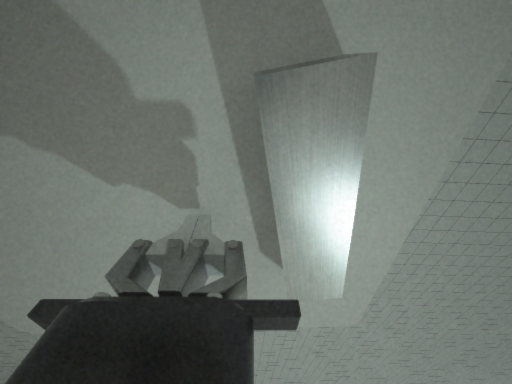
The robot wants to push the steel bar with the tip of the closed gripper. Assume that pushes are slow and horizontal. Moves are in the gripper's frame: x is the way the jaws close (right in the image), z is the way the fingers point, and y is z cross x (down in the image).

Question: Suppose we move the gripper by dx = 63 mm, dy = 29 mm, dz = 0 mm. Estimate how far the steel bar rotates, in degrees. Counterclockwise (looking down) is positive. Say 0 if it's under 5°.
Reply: 22

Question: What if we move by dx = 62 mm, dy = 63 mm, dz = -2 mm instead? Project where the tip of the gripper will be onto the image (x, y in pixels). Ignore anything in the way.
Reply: [296, 290]

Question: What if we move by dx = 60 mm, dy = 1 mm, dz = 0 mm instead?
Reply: [308, 226]

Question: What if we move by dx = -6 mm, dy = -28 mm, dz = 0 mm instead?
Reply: [180, 180]
